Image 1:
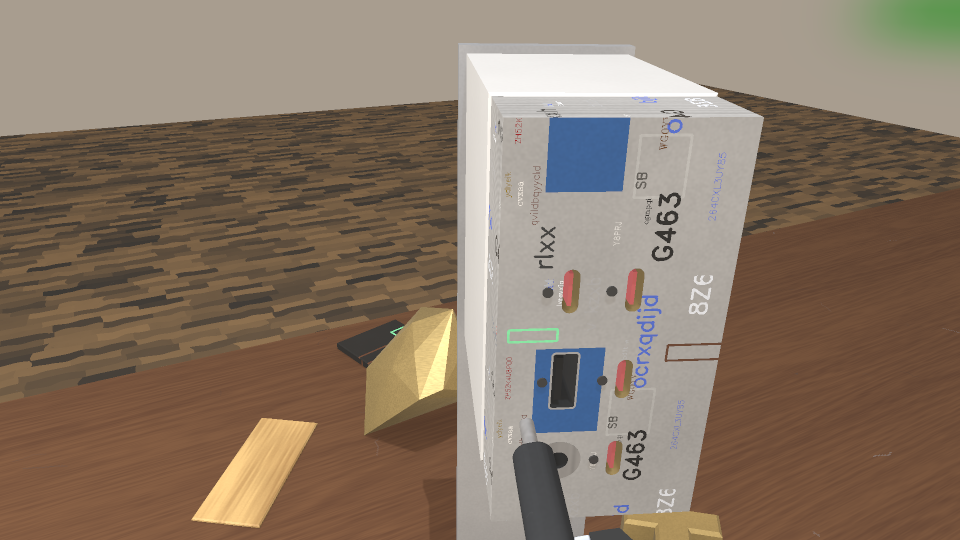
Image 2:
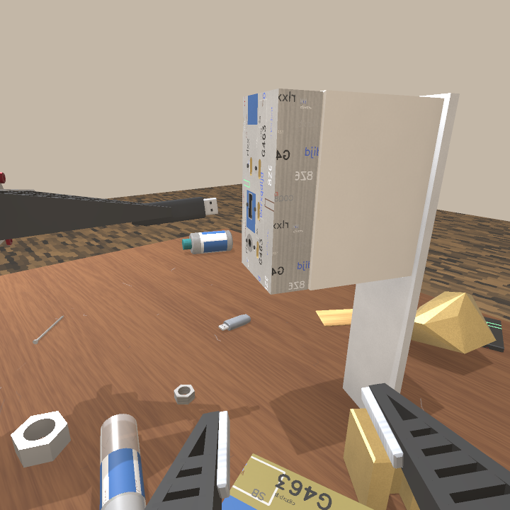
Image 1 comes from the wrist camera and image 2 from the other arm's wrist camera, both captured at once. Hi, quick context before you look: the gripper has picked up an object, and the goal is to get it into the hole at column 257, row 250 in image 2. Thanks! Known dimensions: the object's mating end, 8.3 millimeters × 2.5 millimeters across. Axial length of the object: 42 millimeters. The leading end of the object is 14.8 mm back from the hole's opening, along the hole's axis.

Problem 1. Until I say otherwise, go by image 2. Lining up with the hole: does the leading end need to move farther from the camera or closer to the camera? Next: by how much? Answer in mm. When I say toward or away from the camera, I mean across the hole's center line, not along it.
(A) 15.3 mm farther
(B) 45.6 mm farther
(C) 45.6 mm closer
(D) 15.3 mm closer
D
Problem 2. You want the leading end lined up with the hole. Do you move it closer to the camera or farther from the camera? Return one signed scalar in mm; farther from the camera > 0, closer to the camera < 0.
-15.3
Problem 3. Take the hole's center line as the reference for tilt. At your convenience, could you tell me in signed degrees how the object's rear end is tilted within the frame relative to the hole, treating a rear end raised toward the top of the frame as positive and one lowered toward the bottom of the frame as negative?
-4°
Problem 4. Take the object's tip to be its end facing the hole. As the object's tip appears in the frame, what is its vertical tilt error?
Tip tilted up
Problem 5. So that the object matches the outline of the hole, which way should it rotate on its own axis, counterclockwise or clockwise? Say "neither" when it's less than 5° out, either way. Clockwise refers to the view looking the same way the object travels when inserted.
Clockwise
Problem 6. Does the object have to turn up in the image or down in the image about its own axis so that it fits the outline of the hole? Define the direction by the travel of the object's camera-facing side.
Down
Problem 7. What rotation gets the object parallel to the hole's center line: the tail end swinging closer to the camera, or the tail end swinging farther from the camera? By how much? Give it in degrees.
Closer, 1°
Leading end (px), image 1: [528, 435]
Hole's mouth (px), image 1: [613, 458]
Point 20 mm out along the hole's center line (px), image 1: [643, 531]
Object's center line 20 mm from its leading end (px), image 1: [547, 529]
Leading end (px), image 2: [217, 205]
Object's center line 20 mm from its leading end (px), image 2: [177, 210]
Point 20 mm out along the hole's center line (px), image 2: [217, 253]
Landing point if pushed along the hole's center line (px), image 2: [244, 204]
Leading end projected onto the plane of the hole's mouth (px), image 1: [516, 386]
